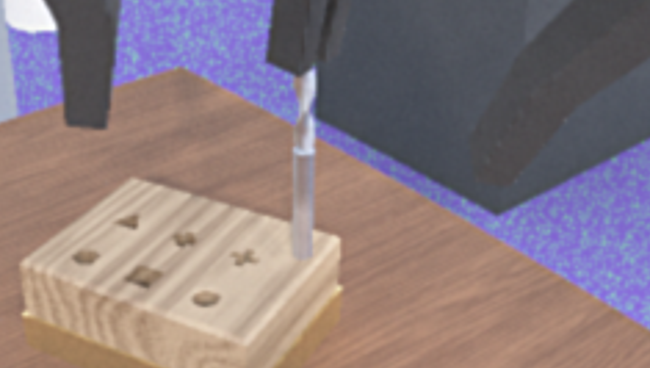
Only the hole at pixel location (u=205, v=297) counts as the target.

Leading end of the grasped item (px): (302, 256)
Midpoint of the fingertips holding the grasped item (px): (302, 58)
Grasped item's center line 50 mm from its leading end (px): (304, 107)
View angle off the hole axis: 54°
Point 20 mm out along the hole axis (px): (203, 243)
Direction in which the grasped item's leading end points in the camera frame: [0.05, 0.82, 0.58]
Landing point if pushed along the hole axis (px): (301, 284)
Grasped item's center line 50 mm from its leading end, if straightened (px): (307, 108)
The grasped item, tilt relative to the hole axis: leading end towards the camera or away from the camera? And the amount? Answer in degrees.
Towards, 1°
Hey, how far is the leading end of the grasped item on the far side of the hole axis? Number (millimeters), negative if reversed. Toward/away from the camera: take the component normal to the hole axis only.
+7.1
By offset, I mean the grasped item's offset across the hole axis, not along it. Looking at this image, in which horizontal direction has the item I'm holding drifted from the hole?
To the right.
